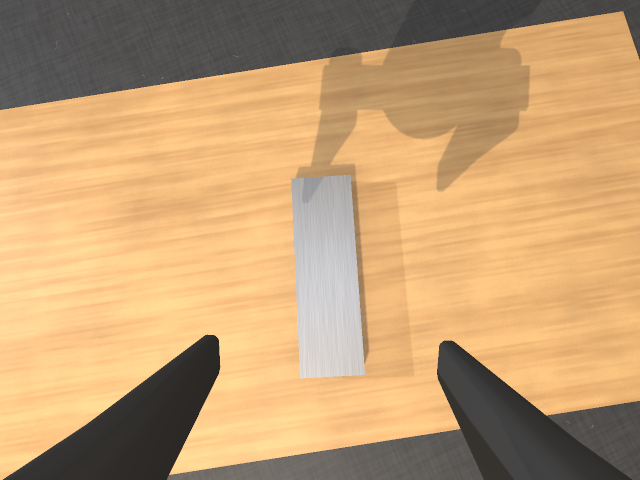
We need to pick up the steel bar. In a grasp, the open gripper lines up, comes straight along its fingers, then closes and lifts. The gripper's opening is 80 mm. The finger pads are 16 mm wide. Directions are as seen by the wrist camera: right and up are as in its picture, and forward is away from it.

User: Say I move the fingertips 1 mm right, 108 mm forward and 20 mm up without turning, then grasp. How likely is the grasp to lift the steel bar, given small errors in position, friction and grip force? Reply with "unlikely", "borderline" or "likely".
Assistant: likely

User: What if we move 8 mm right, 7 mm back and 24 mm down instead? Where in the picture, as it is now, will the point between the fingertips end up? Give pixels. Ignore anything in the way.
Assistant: (350, 432)

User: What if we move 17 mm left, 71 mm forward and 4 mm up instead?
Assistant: (296, 307)

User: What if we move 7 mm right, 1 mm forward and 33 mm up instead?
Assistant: (346, 266)

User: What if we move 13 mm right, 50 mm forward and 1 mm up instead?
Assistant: (350, 322)
